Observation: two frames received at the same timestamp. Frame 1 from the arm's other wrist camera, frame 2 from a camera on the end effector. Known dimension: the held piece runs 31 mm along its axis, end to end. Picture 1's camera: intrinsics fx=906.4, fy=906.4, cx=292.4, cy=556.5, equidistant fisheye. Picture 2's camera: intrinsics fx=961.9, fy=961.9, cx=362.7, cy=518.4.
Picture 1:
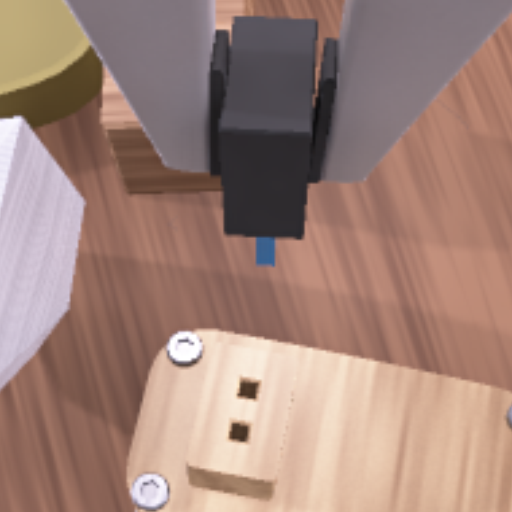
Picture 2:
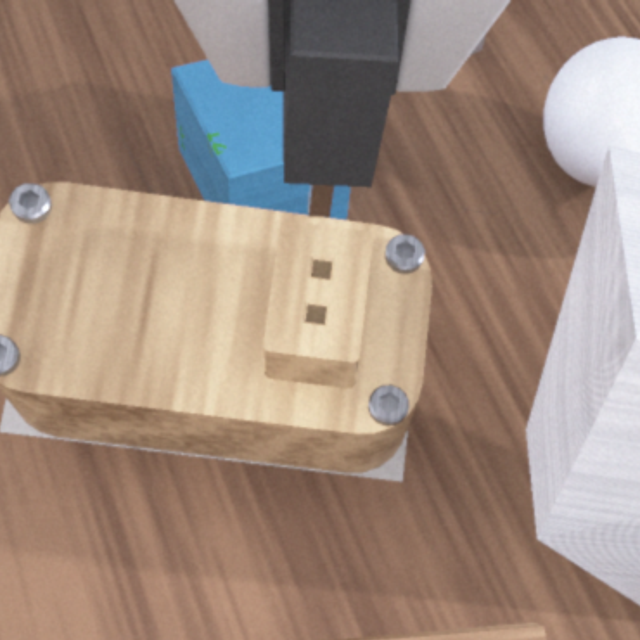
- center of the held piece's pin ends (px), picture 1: (267, 232)
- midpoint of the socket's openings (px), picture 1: (243, 409)
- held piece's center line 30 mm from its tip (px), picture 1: (270, 75)
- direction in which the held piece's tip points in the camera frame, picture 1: [-0.04, 0.22, 0.97]
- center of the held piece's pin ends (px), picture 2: (318, 176)
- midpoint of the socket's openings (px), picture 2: (319, 290)
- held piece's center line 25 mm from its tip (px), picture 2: (337, 18)
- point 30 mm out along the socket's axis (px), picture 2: (326, 184)
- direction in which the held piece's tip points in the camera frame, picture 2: [-0.11, 0.23, 0.97]
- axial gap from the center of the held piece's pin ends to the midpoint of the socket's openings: 43.7 mm
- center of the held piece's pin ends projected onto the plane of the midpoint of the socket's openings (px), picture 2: (310, 334)
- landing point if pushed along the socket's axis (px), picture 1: (255, 368)
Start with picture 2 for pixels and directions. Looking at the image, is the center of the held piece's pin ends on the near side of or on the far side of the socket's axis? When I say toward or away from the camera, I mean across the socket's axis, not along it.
near side
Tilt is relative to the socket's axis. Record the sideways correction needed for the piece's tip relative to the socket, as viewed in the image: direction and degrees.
Right, 2°
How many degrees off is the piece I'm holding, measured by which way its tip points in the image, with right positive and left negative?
-2°
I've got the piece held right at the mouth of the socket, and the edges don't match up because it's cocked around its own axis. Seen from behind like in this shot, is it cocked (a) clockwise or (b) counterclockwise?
b
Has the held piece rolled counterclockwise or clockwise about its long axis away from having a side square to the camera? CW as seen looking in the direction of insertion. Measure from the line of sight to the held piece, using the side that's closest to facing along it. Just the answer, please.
counterclockwise
